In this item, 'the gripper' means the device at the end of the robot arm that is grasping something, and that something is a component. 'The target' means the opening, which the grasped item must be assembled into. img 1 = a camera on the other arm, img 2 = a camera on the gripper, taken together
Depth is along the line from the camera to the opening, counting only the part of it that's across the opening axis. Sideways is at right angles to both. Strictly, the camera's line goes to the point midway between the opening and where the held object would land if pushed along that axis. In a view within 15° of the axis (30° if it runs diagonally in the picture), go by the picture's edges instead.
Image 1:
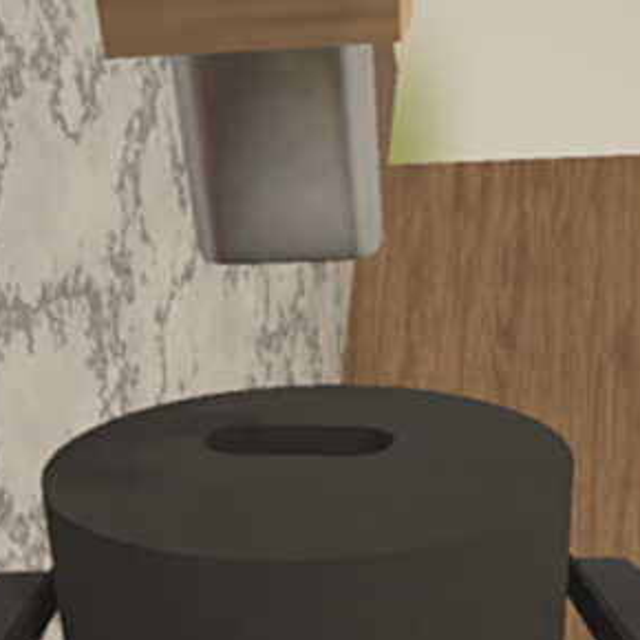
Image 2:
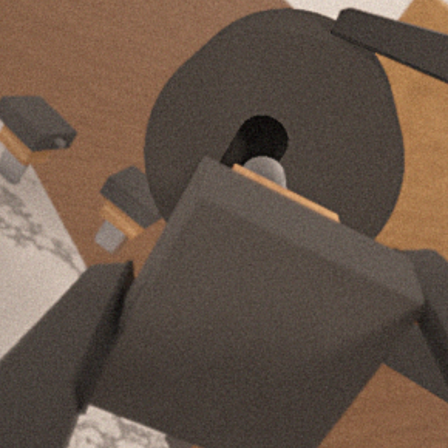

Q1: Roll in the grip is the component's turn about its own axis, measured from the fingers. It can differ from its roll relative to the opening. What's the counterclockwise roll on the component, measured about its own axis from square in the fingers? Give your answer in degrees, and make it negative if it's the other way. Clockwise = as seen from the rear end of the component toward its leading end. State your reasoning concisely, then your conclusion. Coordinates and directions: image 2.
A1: Across its leading end, its midline runs from (230, 188) to (266, 206)
Square in the fingers, that would run from (227, 198) to (269, 197)
So it's rolled about 31° clockwise
So: -31
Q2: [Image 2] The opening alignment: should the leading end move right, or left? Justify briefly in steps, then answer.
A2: Leading end at (248, 197), opening at (249, 160)
Gap along the axis ≈ 20.6 mm
Pushed straight in, it lands at (260, 164)
Its miss has a component of 11.2 px right
Scale that way ≈ 4.76 px/mm
Offset = 11.2 / 4.76 = 2.4 mm
So: left
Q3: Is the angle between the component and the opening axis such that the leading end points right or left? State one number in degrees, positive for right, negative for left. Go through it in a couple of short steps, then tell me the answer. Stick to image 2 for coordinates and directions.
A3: Leading end at (248, 197)
30 mm back along its center line: (249, 284)
If it were straight, that would be at (224, 265)
The difference has a component of 30.5 px right
At about 6.61 px/mm, that's 30.5 / 6.61 = 4.6 mm
Its rear end leans asin(4.6 / 30) = 9° that way, so its leading end points left
So: -9
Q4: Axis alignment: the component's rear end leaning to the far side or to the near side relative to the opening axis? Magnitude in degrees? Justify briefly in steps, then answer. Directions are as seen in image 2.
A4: Leading end at (248, 197)
30 mm back along its center line: (249, 284)
If it were straight, that would be at (224, 265)
The difference has a component of 9.7 px to the far side
At about 5.92 px/mm, that's 9.7 / 5.92 = 1.6 mm
Its rear end leans asin(1.6 / 30) = 3° that way, so its leading end points to the near side
So: 3° to the far side
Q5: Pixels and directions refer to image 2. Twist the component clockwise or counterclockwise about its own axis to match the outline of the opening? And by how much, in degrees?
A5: 1° clockwise
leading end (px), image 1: (290, 250)
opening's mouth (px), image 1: (298, 439)
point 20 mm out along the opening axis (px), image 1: (289, 253)
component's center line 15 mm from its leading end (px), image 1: (274, 92)
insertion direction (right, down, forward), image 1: [0.02, 0.92, 0.39]
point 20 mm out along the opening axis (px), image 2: (236, 192)
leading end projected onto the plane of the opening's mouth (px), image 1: (298, 446)
